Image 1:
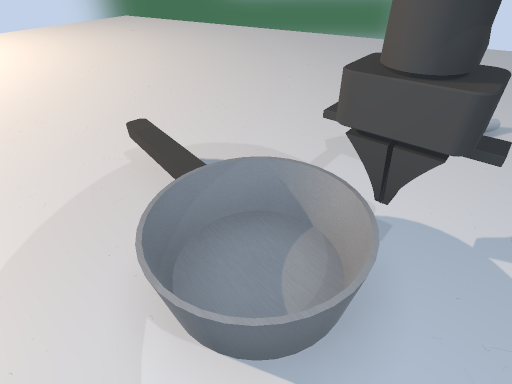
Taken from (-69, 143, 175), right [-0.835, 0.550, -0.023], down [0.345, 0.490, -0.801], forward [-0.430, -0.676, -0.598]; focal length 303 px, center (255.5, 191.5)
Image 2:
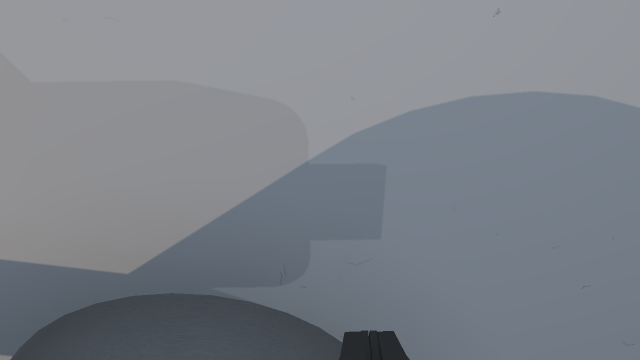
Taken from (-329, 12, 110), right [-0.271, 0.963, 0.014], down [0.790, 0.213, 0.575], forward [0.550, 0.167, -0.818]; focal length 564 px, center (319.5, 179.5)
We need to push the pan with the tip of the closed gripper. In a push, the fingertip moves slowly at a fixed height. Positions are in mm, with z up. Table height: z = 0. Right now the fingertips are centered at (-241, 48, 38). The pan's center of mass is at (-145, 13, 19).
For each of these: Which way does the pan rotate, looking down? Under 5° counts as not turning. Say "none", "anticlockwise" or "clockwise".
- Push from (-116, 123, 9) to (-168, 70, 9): anticlockwise
